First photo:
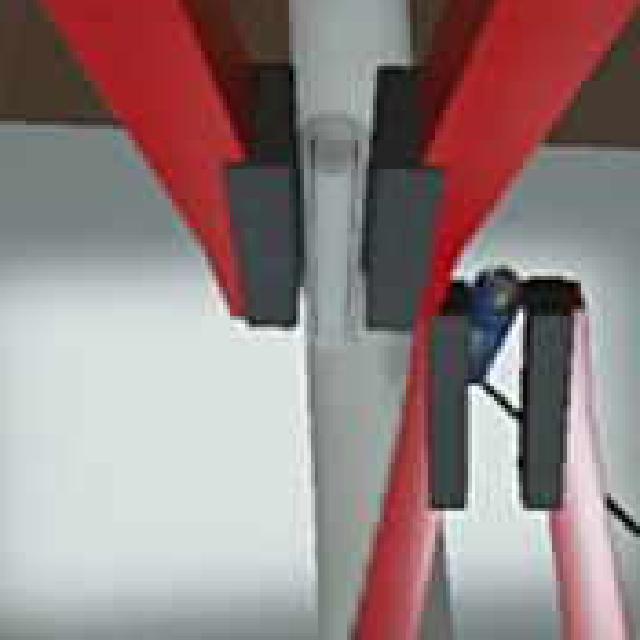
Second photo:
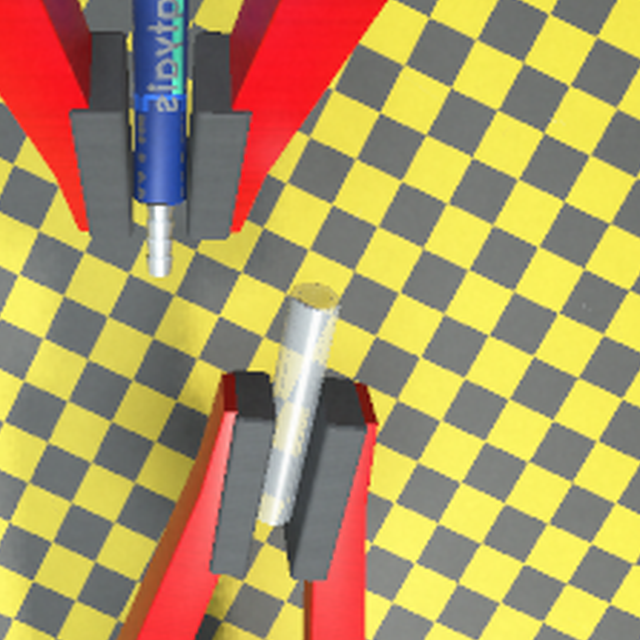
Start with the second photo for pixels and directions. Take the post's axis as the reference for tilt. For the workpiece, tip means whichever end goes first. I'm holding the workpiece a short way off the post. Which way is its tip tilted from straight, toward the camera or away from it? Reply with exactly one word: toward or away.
toward
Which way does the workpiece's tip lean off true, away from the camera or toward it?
Toward
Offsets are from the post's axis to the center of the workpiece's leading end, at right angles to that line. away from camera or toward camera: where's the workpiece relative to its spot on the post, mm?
toward camera, 5.4 mm
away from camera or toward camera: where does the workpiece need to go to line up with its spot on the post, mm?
away from camera, 5.4 mm
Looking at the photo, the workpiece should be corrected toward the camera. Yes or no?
No
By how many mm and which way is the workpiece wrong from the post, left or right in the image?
26.4 mm right
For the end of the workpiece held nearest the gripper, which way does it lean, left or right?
left
